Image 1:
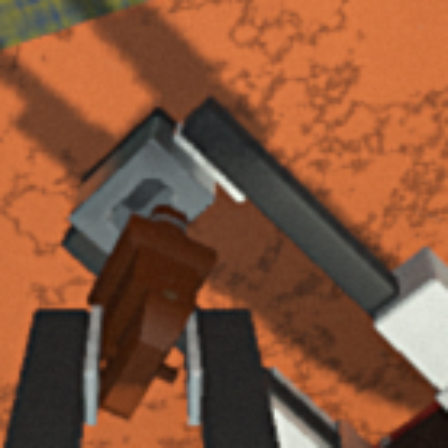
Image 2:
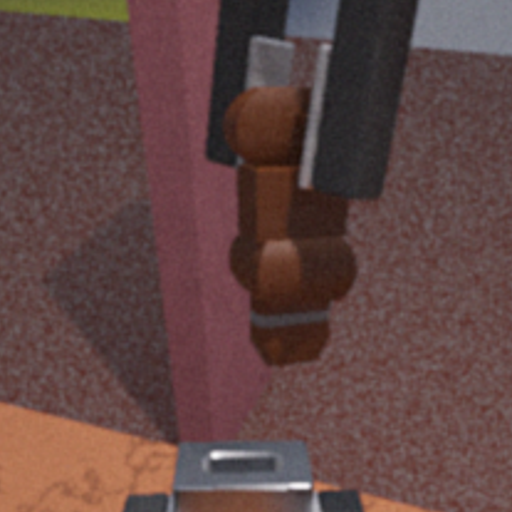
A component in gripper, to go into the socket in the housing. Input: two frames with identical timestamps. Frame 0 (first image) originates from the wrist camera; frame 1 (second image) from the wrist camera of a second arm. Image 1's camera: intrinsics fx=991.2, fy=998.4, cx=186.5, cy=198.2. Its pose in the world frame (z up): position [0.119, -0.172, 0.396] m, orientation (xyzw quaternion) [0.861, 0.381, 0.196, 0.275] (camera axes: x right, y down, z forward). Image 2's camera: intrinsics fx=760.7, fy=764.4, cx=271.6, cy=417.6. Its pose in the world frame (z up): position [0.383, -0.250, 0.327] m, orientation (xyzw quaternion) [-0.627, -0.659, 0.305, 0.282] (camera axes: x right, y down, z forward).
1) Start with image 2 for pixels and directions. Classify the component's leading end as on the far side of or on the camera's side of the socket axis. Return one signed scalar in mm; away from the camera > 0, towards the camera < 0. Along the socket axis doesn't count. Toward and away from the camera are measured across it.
1.2
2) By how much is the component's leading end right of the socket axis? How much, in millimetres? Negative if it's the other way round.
10.9
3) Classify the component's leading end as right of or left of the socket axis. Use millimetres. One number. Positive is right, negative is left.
10.9
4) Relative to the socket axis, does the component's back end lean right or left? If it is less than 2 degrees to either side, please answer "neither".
neither
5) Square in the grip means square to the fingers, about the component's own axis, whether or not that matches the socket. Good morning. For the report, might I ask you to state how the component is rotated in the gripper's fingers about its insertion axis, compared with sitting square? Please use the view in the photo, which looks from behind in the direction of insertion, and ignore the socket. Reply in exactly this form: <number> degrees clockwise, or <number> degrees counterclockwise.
25 degrees clockwise
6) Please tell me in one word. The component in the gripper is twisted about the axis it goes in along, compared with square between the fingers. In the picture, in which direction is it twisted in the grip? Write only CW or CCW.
CW
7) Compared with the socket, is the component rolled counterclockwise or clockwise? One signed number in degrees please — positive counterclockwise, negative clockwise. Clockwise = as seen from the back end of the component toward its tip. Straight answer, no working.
18
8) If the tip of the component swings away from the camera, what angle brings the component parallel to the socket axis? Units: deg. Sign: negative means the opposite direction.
0
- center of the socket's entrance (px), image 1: (140, 209)
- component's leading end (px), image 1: (159, 228)
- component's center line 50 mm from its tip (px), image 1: (138, 356)
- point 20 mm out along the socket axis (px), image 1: (132, 247)
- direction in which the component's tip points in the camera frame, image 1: [0.05, -0.44, 0.89]
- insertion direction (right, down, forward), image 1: [0.05, -0.44, 0.89]
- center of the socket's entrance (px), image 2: (242, 462)
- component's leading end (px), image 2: (289, 359)
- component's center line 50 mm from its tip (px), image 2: (293, 123)
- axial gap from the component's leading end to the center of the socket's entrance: 25.6 mm
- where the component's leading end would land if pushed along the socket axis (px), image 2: (288, 460)
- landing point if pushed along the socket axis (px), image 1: (167, 180)
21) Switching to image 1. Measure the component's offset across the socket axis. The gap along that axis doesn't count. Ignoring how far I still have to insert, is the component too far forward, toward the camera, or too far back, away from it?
It's too far forward.
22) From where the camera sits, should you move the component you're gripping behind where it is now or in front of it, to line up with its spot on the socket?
Behind
